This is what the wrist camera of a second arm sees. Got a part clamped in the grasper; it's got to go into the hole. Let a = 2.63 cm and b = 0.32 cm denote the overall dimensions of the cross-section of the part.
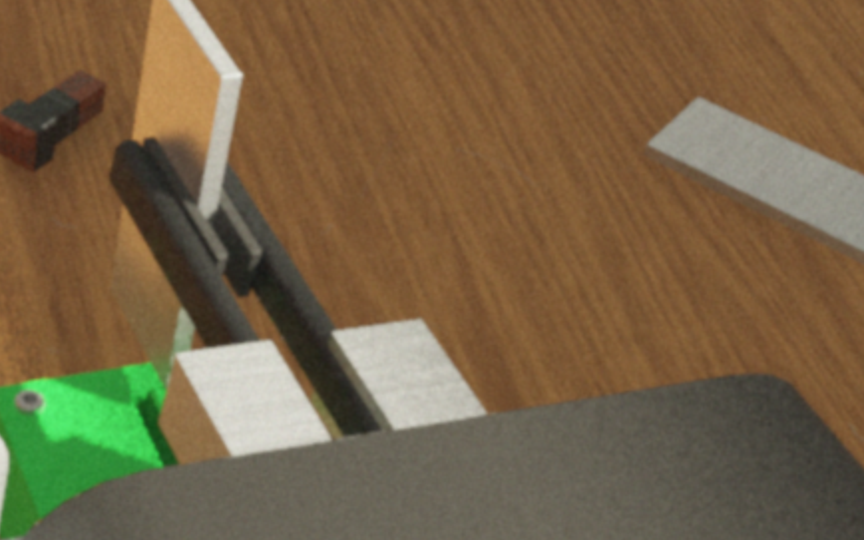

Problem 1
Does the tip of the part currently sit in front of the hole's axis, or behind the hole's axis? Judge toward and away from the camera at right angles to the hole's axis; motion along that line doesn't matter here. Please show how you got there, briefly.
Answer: Tip at [145, 338], hole at [165, 446]
Gap along the axis ≈ 6.4 mm
Pushed straight in, it lands at [141, 365]
Its miss has a component of 76.5 px away from the viewer
Scale that way ≈ 4.05 px/mm
Offset = 76.5 / 4.05 = 18.9 mm
Answer: behind

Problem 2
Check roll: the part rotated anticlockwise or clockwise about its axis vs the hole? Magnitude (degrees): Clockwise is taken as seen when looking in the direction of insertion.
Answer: anticlockwise, 3°

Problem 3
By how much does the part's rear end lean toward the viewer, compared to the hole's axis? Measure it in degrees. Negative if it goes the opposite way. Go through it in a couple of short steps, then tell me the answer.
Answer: If it were straight, the part would be seen about 48° from end-on
It's seen about 49° from end-on
Its rear end leans 49 - 48 = 1° away from the viewer, so its tip points toward the viewer
Answer: -1

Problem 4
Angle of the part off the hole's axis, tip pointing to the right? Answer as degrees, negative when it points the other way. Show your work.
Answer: Tip at [145, 338]
50 mm back along its center line: [185, 97]
If it were straight, that would be at [178, 99]
The difference has a component of 6.7 px to the right
At about 6.49 px/mm, that's 6.7 / 6.49 = 1.0 mm
Its rear end leans asin(1.0 / 50) = 1° that way, so its tip points to the left
Answer: -1

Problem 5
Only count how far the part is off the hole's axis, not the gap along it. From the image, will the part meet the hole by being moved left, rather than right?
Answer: No

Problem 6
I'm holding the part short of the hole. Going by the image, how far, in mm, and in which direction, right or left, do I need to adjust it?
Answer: 6.1 mm, right
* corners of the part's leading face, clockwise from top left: [110, 291], [127, 288], [182, 387], [165, 390]
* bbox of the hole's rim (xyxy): [130, 390, 203, 505]
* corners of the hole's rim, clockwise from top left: [130, 393], [150, 390], [203, 501], [182, 505]
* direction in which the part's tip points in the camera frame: [-0.11, 0.70, 0.71]
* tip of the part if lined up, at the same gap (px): [170, 419]
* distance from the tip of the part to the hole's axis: 19.8 mm
